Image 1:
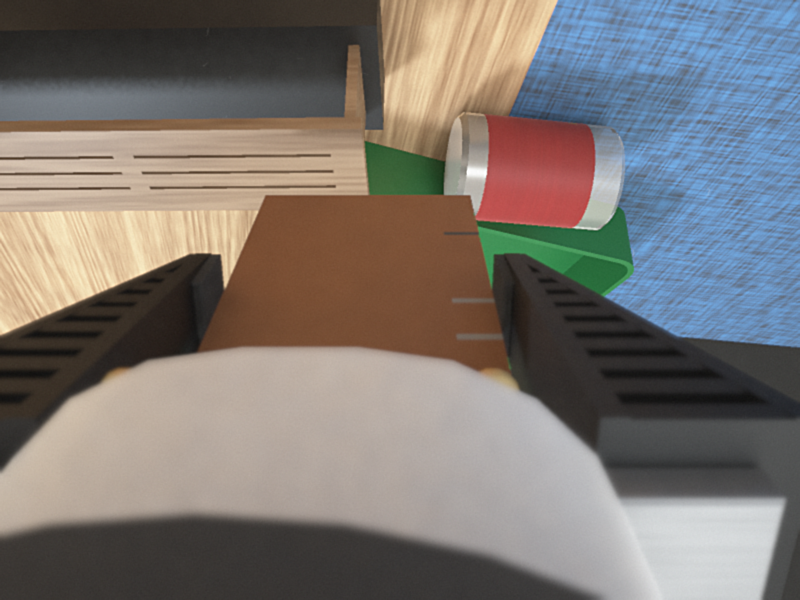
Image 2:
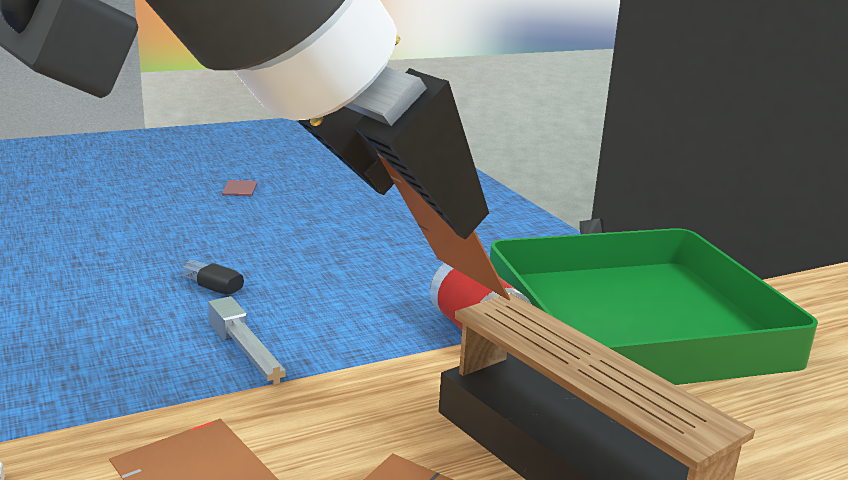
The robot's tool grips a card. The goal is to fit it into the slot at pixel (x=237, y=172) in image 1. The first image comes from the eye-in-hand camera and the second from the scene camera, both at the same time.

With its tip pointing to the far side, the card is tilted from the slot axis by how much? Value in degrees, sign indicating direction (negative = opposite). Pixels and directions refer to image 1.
32
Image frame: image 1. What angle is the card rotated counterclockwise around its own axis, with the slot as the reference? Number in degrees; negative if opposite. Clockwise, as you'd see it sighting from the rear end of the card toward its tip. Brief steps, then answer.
Across its tip, its midline runs from [271, 196] to [465, 196]
Matched to the slot, that would run from [271, 198] to [465, 194]
So it's rolled about 1° clockwise
Answer: -1
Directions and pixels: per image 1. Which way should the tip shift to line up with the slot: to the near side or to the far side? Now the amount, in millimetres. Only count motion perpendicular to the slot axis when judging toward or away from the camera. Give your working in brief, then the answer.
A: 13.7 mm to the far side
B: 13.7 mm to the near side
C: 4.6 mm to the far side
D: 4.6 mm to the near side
Image 1: tip at [368, 196], slot at [237, 172]
Image 2: tip at [472, 278], slot at [535, 332]
Let g be the gap along the axis, d the offset away from image 1's camera, and s the offset to the right in image 1
s ≈ 35.7 mm
In image 1 it looks 0.3 mm out along the axis: 0.8 g + 0.6 d - 0.06 s = 0.3
In image 2 it looks -32.2 mm across the axis (right is positive): 0.81 d - 0.59 s = -32.2
Solving: g = 13.4 mm, d = -13.7 mm
Answer: A
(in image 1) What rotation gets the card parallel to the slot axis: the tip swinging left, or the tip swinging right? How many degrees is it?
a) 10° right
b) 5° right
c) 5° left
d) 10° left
c
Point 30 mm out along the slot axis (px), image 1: [224, 263]
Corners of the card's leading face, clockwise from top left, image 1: [270, 194], [465, 194], [465, 197], [271, 197]
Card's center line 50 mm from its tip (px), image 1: [358, 286]
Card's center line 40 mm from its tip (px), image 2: [440, 220]
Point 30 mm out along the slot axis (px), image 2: [542, 273]
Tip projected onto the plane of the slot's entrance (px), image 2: [470, 304]
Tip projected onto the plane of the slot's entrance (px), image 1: [369, 155]
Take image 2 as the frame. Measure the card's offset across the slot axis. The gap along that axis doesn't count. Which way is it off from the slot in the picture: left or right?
Left
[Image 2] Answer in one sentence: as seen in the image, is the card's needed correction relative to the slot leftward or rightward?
Its needed correction is rightward.
